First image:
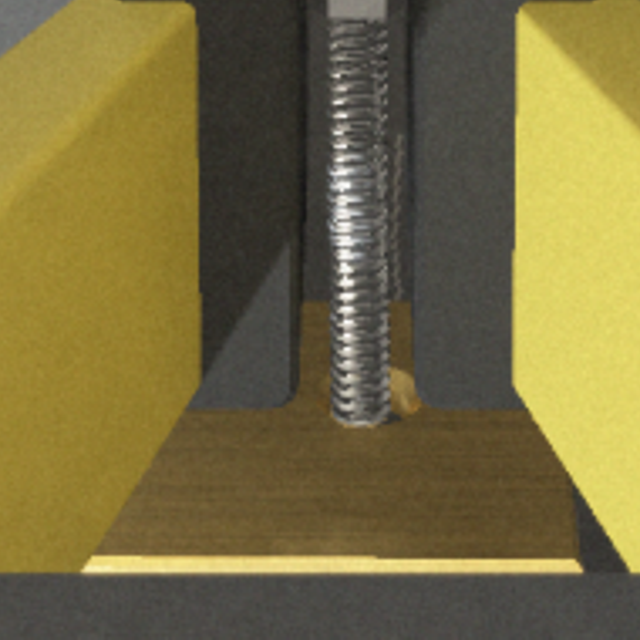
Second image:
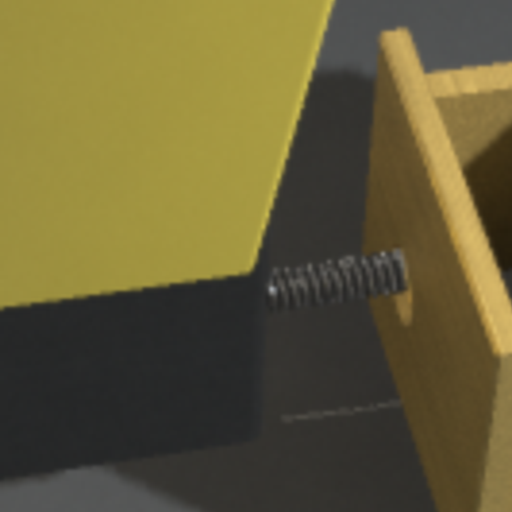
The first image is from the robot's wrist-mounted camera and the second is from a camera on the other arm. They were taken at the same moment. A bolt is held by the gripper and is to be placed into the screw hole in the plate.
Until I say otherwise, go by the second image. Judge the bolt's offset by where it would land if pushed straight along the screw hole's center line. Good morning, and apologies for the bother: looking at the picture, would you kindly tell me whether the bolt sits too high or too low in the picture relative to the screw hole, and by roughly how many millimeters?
Too high, by 1.2 mm
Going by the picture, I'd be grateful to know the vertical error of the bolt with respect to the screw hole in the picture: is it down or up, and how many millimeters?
Up, 1.2 mm
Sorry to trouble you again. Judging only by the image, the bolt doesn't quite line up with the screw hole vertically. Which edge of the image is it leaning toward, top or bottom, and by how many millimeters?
Top, 1.2 mm
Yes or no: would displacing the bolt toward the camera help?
No
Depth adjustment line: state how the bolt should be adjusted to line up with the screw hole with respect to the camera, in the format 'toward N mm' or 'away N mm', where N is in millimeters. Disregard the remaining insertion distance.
away 2.2 mm
